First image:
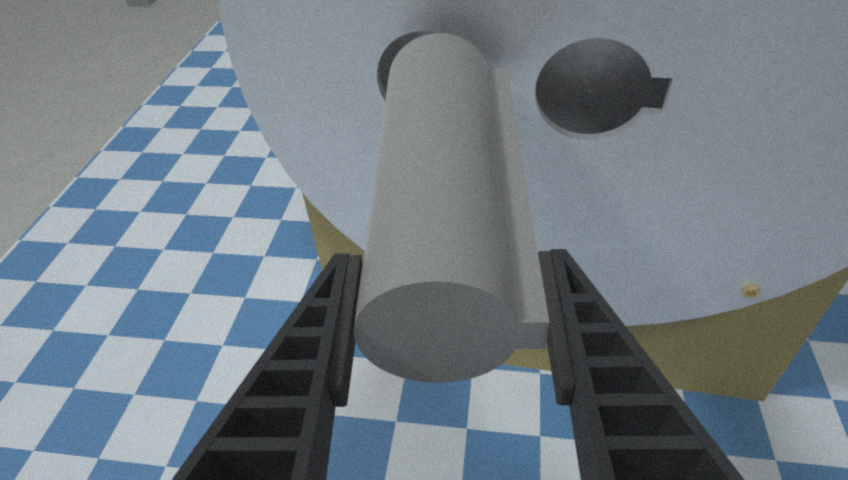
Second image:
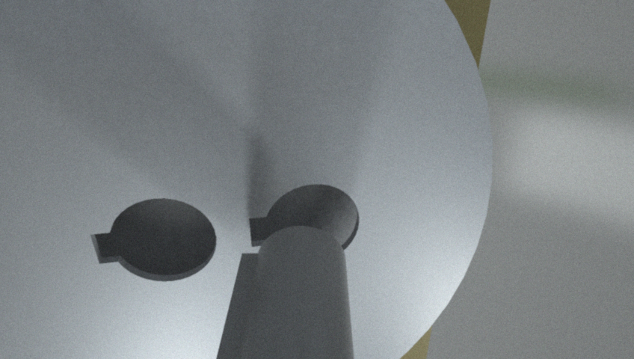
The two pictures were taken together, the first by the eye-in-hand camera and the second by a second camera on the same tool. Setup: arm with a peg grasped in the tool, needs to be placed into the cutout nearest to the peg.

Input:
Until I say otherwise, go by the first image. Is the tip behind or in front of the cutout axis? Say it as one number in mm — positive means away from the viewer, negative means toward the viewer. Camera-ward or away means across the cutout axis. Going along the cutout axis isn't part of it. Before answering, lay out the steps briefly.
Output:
The first image: tip at [439, 82], cutout at [428, 83]
The second image: tip at [301, 262], cutout at [312, 226]
Let g be the gap along the axis, d the offset away from the first image's camera, and s the offset to the right in the first image
s ≈ 2.7 mm
In the first image it looks -1.2 mm out along the axis: 0.52 g + 0.85 d - 0.01 s = -1.2
In the second image it looks 9.6 mm out along the axis: 0.59 g - 0.67 d - 0.46 s = 9.6
Solving: g = 9.9 mm, d = -7.4 mm
Final answer: -7.4

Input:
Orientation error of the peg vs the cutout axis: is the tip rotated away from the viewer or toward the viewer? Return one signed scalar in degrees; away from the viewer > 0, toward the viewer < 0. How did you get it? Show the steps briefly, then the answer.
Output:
Tip at [439, 82]
50 mm back along its center line: [438, 200]
If it were straight, that would be at [395, 200]
The difference has a component of 12.9 px toward the viewer
At about 3.52 px/mm, that's 12.9 / 3.52 = 3.7 mm
Its back end leans asin(3.7 / 50) = 4° that way, so its tip points away from the viewer
Final answer: +4

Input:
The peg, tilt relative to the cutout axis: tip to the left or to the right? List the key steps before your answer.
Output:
Tip at [439, 82]
50 mm back along its center line: [438, 200]
If it were straight, that would be at [395, 200]
The difference has a component of 39.5 px to the right
At about 4.74 px/mm, that's 39.5 / 4.74 = 8.3 mm
Its back end leans asin(8.3 / 50) = 10° that way, so its tip points to the left
Final answer: left

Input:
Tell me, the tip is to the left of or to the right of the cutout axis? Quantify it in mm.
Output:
right, 2.7 mm
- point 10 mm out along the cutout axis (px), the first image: [421, 100]
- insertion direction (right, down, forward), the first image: [0.20, -0.70, 0.69]
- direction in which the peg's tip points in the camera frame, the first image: [0.02, -0.70, 0.71]
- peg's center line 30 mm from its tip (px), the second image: [297, 340]
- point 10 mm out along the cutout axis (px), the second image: [318, 244]
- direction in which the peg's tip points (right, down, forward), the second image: [0.00, -0.49, 0.87]
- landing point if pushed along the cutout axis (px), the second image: [297, 243]
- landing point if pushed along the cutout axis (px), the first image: [445, 64]

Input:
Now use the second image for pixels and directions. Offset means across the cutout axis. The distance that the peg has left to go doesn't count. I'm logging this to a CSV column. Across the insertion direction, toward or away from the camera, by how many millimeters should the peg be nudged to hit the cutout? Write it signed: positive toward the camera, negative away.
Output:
4.9

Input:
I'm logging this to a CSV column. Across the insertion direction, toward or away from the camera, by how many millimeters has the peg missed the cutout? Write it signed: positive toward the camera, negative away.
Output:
-4.9
